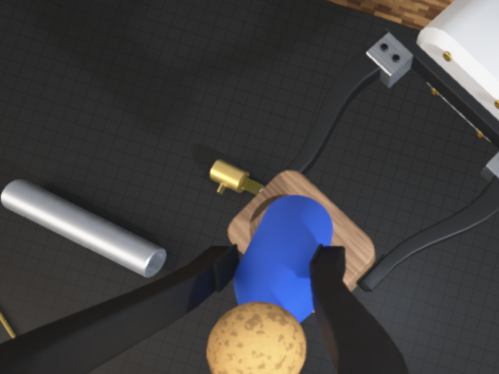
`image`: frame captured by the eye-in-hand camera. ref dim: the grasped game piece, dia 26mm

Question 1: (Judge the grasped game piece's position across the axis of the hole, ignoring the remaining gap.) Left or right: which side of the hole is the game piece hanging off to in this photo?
right
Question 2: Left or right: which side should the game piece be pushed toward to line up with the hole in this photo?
left
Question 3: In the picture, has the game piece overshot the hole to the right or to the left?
It has overshot to the right.
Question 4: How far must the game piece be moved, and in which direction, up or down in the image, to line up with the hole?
1.8 mm up
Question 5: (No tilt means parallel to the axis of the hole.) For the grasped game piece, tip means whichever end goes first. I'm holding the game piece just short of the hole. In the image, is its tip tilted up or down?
Up
